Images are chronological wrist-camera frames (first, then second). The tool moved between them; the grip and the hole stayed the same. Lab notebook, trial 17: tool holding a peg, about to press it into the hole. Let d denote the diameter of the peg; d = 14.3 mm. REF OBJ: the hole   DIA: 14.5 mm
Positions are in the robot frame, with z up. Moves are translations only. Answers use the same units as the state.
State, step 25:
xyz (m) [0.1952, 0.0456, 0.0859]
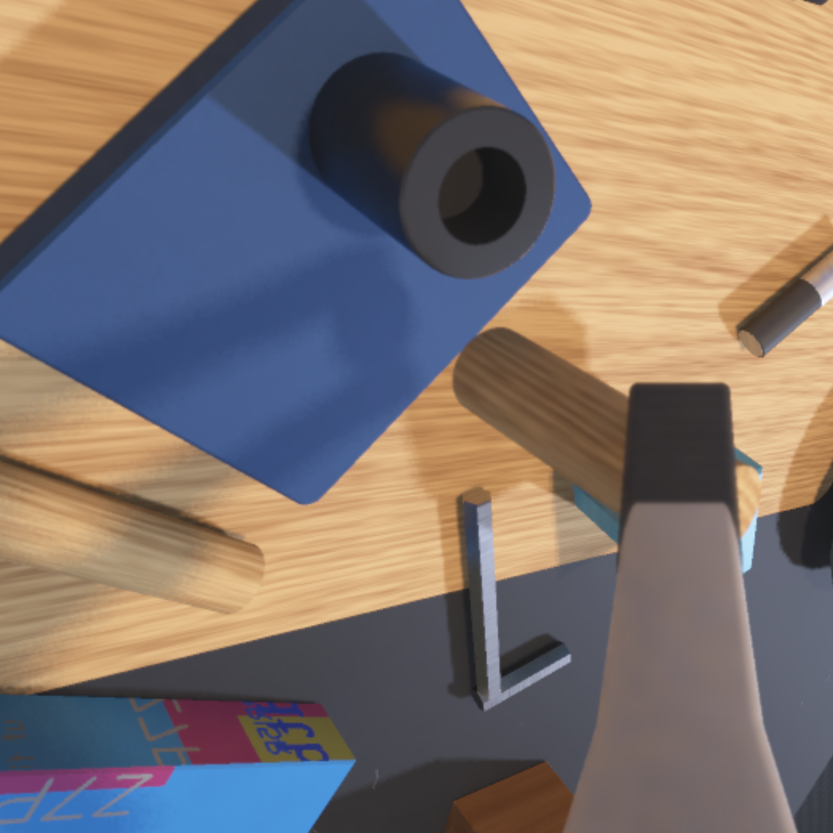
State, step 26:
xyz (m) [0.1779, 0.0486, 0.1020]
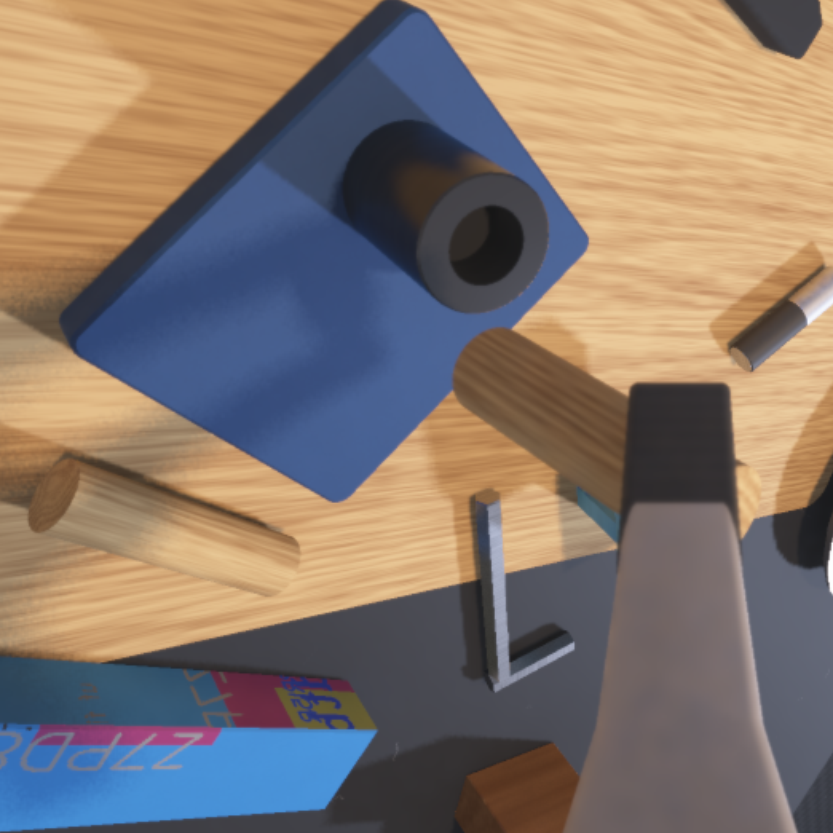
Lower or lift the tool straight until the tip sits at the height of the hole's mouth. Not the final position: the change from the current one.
[0.0000, 0.0000, -0.0222]

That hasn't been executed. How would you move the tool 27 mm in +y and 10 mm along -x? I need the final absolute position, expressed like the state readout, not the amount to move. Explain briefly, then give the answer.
Now at [0.1779, 0.0486, 0.1020]
Move by [-0.0100, 0.0270, 0.0000]
x: 0.1779 - 0.0100 = 0.1679
y: 0.0486 + 0.0270 = 0.0756
z: 0.1020 + 0.0000 = 0.1020
=> [0.1679, 0.0756, 0.1020]

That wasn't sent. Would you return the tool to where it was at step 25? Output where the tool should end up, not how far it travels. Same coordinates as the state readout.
[0.1952, 0.0456, 0.0859]
